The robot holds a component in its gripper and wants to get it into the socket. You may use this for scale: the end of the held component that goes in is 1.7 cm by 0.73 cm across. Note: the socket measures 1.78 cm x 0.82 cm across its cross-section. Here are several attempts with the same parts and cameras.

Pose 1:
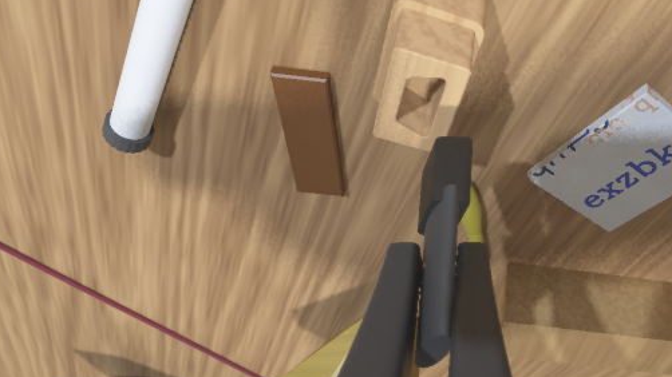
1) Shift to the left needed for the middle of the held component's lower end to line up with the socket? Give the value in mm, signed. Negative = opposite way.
7.2
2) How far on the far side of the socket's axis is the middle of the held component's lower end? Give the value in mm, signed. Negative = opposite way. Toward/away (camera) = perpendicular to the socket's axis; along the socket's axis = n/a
0.8
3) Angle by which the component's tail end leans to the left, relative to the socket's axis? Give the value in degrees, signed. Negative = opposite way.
-2.8
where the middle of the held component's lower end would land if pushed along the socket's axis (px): (450, 114)

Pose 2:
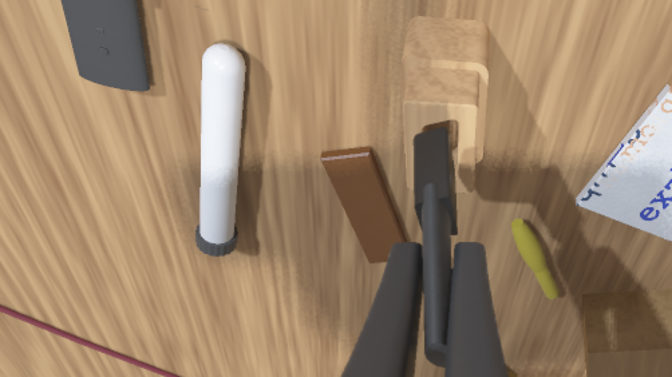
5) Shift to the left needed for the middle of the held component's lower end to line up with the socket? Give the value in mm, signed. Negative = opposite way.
-1.3
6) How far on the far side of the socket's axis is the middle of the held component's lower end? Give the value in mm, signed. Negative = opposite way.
-11.1
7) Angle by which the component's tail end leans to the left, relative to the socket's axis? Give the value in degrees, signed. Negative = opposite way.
-6.6
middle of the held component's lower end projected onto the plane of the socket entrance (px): (438, 111)

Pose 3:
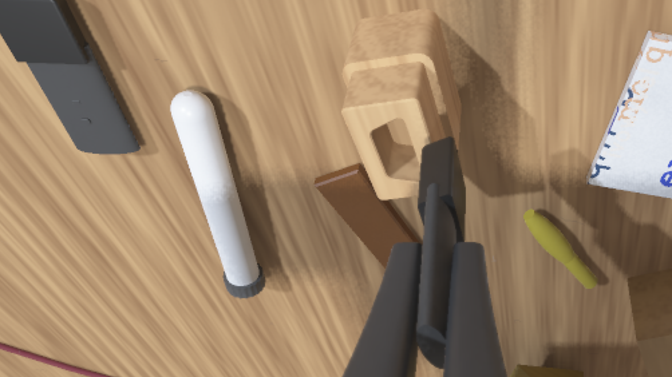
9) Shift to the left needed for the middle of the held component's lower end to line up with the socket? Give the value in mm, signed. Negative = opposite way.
10.4
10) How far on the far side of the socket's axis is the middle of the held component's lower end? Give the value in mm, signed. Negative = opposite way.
-2.8
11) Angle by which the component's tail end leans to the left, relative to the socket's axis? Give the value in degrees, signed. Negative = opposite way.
-2.2
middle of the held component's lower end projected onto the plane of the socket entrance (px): (445, 151)

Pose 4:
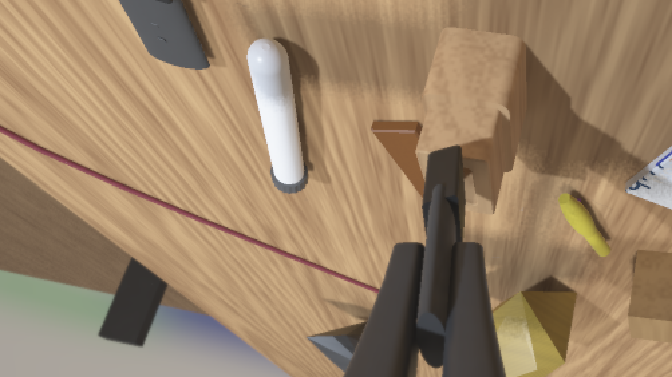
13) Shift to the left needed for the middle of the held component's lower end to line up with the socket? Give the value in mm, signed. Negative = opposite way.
-2.9
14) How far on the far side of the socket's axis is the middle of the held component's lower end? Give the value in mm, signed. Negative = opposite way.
-11.9
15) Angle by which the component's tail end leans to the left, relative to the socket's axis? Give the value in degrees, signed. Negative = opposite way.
-6.8
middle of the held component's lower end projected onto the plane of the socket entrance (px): (451, 158)

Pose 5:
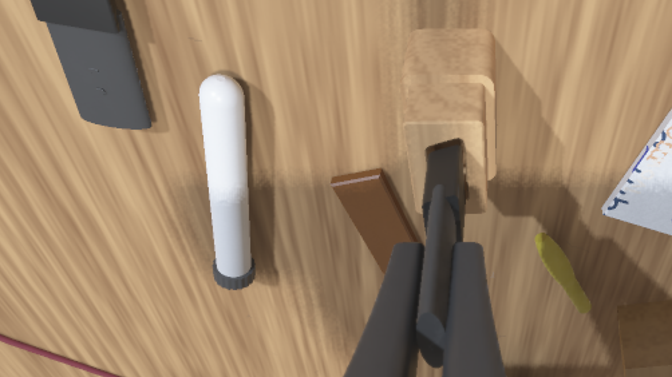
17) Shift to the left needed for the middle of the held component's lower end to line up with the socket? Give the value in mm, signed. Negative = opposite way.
0.0
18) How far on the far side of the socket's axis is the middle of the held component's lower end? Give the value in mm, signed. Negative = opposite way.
0.0
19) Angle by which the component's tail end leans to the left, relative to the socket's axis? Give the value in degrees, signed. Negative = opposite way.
0.0
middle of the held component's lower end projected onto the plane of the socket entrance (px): (447, 171)

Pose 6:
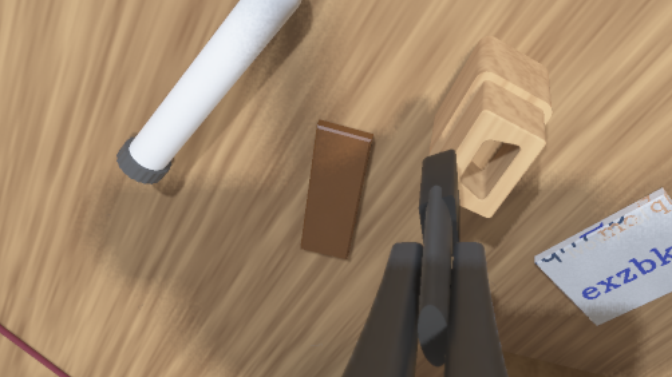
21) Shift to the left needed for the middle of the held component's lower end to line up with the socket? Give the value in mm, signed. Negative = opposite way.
-10.1
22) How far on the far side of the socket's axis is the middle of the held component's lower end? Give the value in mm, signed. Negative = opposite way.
-2.1
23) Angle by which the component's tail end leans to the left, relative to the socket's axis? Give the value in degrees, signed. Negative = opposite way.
-2.6
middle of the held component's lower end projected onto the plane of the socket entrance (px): (444, 157)

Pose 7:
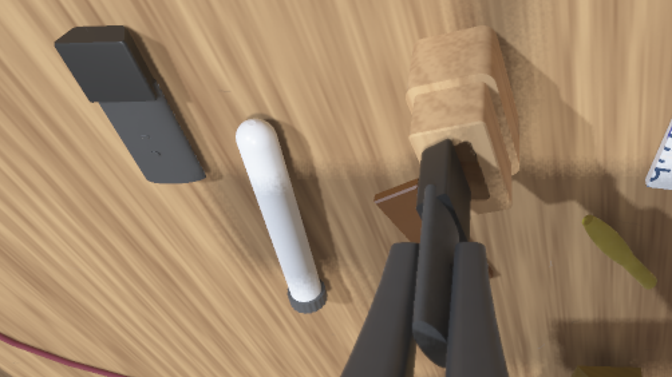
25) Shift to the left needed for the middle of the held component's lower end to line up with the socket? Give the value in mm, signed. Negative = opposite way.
-3.9
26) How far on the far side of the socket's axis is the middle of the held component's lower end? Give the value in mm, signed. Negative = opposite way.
-2.7
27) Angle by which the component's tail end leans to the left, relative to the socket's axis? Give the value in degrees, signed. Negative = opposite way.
-0.5
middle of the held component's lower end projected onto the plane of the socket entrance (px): (446, 164)

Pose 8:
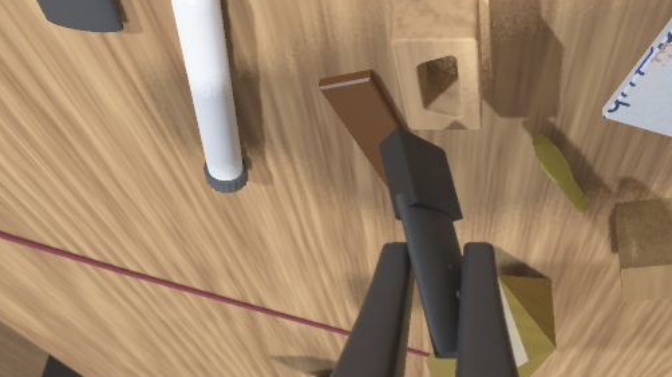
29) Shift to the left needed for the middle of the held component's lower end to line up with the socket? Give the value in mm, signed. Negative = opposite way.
-5.5
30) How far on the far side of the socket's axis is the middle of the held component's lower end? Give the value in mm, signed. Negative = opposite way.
3.4
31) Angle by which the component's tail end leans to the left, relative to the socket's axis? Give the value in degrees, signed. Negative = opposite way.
-17.1
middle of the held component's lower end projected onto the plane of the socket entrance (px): (413, 97)
